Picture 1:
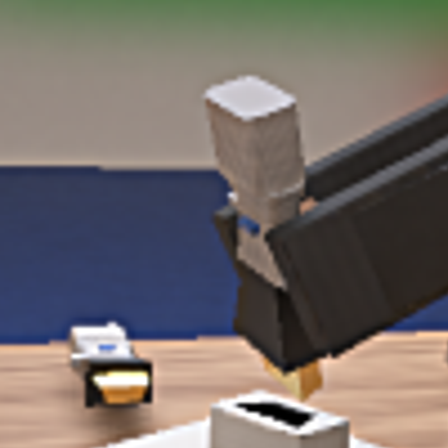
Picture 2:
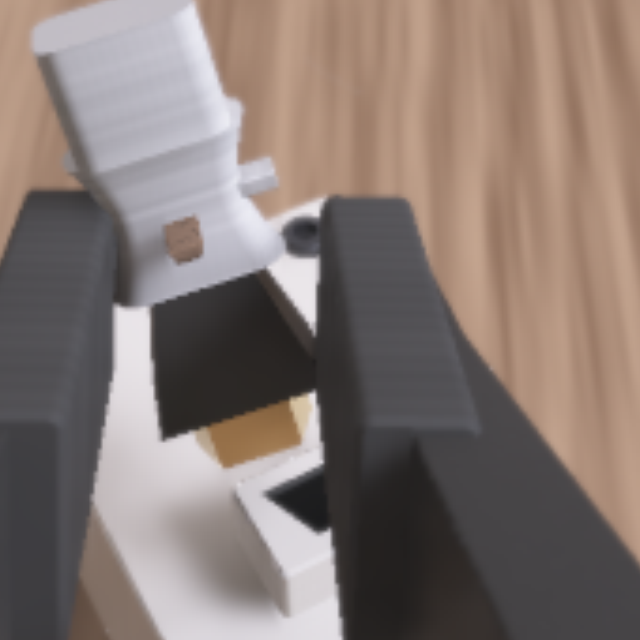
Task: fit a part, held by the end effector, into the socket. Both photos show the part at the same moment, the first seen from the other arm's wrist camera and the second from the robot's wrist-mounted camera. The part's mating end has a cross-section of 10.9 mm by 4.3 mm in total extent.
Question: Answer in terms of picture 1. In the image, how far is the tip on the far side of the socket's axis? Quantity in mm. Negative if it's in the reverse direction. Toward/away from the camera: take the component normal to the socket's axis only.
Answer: -7.1
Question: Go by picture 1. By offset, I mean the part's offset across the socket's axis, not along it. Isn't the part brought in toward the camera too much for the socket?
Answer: Yes
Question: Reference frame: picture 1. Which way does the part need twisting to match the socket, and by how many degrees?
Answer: Counterclockwise, 16°
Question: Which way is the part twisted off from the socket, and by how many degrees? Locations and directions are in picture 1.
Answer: Clockwise, 16°
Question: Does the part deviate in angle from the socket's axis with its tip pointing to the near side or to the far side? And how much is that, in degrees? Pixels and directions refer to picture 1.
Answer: Far side, 18°
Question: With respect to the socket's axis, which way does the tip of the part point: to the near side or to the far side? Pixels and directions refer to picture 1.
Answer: Far side
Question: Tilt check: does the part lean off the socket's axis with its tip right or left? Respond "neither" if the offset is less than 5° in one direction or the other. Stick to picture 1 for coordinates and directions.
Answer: Right
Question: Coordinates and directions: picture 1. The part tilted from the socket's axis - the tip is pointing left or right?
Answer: Right
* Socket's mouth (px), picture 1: [279, 412]
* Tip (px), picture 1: [296, 380]
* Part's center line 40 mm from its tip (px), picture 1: [253, 121]
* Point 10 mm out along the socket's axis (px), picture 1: [282, 345]
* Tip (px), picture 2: [260, 443]
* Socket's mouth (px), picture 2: [344, 487]
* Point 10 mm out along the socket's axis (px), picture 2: [342, 422]
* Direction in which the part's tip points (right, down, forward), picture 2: [0.25, 0.88, 0.41]
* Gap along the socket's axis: 6.9 mm
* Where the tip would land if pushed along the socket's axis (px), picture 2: [263, 488]
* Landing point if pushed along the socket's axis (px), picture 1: [294, 428]
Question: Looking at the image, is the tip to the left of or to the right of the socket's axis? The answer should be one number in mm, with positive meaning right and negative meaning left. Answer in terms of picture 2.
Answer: -7.4
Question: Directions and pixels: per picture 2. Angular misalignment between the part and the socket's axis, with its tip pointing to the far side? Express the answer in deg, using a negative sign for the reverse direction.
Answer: -16
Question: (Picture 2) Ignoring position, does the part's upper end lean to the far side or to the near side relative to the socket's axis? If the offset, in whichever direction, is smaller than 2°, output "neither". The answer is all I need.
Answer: Far side
